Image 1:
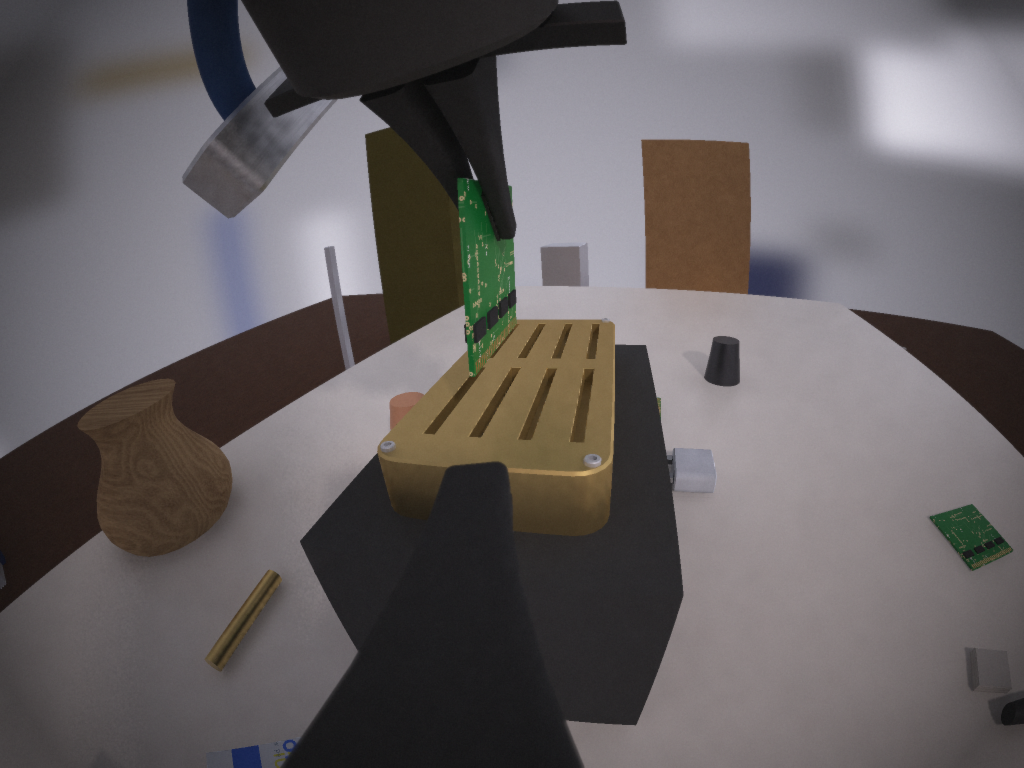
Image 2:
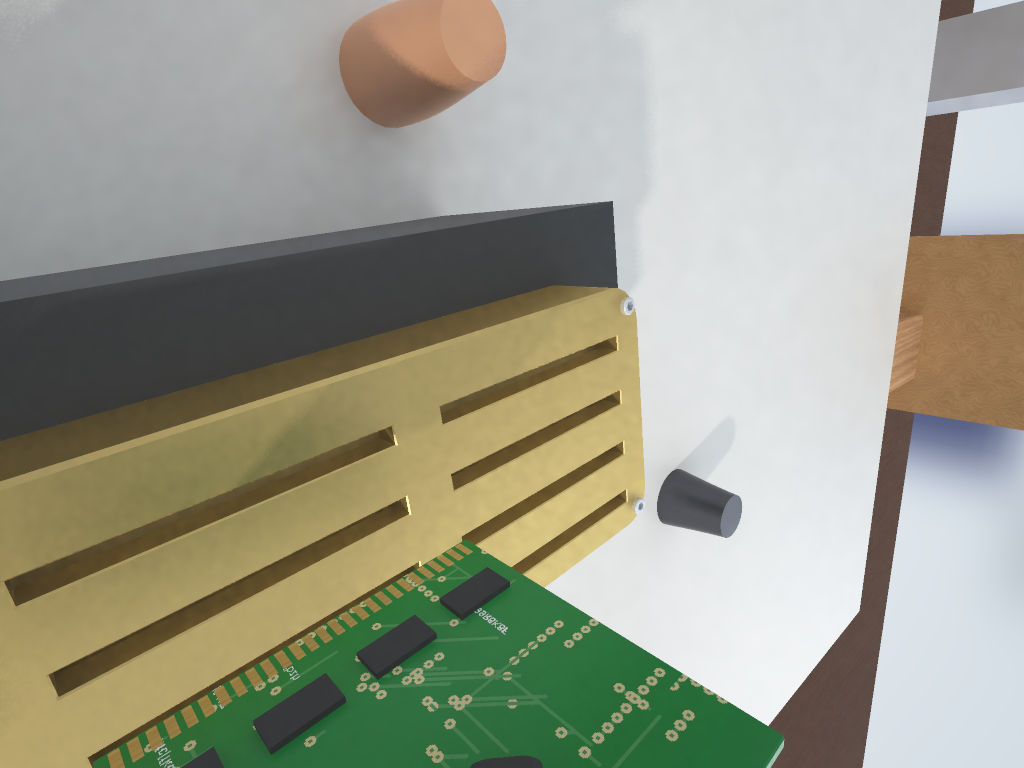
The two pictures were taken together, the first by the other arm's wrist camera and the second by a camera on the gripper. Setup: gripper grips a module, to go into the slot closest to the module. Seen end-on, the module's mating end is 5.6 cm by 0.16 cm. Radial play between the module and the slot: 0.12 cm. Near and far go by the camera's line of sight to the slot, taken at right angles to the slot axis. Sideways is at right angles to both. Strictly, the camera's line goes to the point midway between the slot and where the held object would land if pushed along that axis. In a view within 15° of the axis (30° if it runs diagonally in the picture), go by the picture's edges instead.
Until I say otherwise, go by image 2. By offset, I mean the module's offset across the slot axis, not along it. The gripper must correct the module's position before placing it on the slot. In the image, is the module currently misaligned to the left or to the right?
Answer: To the right
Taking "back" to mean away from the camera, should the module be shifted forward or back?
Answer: forward
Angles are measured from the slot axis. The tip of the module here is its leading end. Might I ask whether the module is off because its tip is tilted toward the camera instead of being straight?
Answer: Yes
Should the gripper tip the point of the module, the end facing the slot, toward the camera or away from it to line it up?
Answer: Away from it
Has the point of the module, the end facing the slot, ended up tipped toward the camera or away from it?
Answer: Toward the camera
